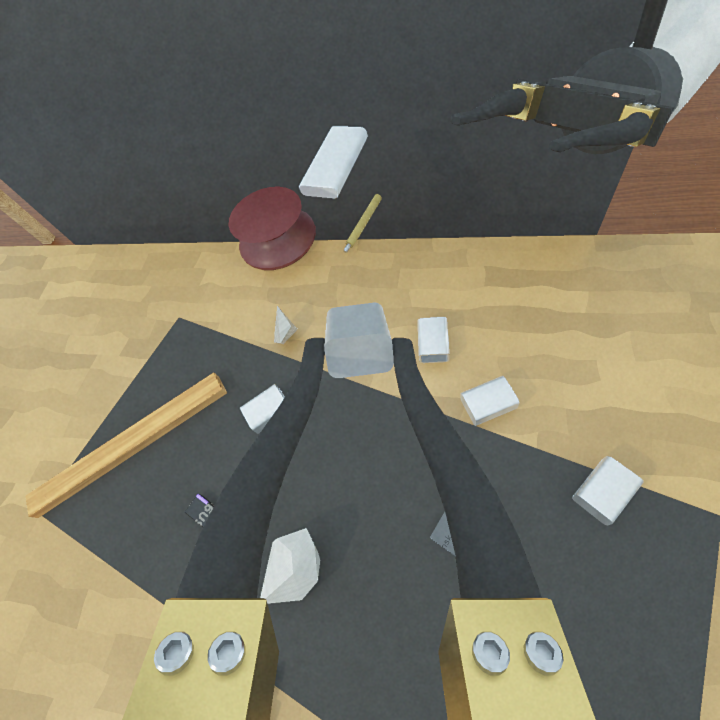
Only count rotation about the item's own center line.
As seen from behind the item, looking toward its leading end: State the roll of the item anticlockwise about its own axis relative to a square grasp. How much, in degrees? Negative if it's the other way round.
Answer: 7
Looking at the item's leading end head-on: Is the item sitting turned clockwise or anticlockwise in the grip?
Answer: Clockwise
